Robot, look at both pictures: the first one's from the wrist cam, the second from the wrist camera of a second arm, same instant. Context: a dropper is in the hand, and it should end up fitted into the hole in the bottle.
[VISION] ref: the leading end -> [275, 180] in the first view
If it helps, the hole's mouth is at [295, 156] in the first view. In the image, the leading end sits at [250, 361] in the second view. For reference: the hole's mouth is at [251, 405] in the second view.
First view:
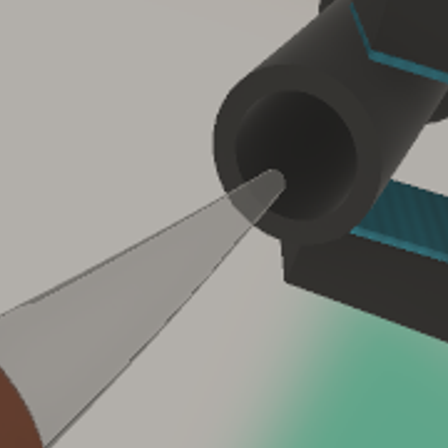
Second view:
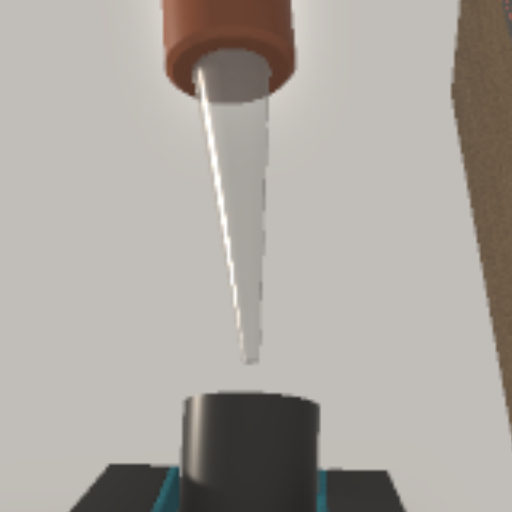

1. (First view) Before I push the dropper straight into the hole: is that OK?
No. Swing the dropper's back end 6.8° to the right and 6.0° toward the top of the picture, pivoting on its leading end. Then slide it straight in.
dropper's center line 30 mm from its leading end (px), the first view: [79, 337]
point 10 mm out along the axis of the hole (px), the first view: [260, 194]
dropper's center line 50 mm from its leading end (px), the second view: [228, 34]
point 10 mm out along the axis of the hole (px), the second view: [254, 329]
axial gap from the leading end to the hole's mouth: 5.7 mm
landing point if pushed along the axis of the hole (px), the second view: [249, 405]
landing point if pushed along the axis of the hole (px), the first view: [294, 159]
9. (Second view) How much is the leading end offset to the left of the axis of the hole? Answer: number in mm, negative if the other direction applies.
0.3
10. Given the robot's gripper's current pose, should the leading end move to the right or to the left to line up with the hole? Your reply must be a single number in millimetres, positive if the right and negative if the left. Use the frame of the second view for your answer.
0.3
